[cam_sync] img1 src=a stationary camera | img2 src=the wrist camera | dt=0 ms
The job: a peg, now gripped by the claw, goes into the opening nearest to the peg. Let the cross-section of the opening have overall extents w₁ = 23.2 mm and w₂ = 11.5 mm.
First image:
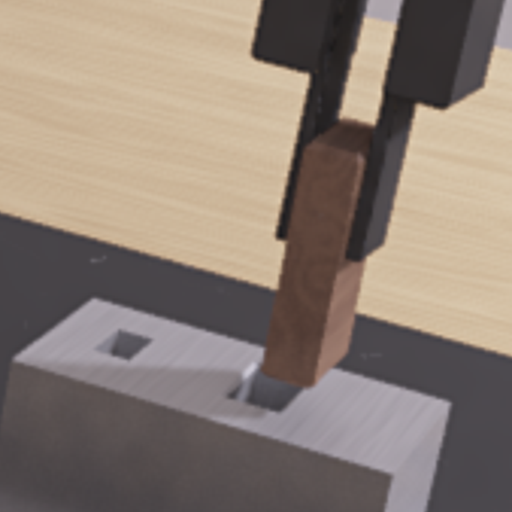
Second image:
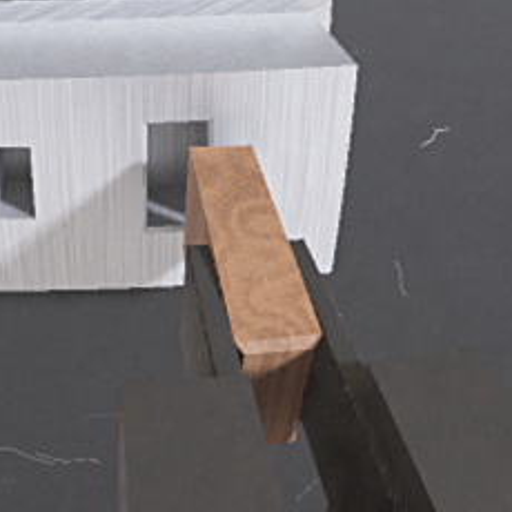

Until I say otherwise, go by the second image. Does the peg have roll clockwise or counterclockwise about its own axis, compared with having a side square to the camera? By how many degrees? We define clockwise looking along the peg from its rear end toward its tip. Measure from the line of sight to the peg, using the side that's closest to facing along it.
Clockwise, 16 degrees
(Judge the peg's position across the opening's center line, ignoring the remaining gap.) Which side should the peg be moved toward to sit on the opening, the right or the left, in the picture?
left
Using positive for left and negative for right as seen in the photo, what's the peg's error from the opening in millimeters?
-6.1 mm
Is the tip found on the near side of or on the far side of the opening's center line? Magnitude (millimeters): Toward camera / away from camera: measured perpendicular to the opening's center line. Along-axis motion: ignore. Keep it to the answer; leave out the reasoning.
Far side, 1.7 mm
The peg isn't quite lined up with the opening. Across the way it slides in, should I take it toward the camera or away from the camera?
toward
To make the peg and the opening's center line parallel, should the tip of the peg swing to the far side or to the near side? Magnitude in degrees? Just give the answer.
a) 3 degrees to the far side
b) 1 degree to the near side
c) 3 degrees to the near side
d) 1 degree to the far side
a
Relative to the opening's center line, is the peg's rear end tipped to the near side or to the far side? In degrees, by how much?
Far side, 3 degrees
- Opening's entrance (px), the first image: (267, 387)
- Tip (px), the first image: (303, 366)
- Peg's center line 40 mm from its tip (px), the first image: (341, 181)
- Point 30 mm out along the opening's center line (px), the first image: (297, 248)
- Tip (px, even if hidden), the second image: (215, 195)
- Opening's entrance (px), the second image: (177, 179)
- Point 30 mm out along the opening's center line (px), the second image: (197, 275)
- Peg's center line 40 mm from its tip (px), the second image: (256, 351)
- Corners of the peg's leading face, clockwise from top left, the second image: (194, 149), (243, 147), (234, 237), (188, 239)
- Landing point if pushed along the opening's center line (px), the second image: (210, 178)
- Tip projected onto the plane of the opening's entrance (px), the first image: (296, 396)
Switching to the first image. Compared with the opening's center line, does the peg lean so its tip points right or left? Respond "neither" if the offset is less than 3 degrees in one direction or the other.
neither
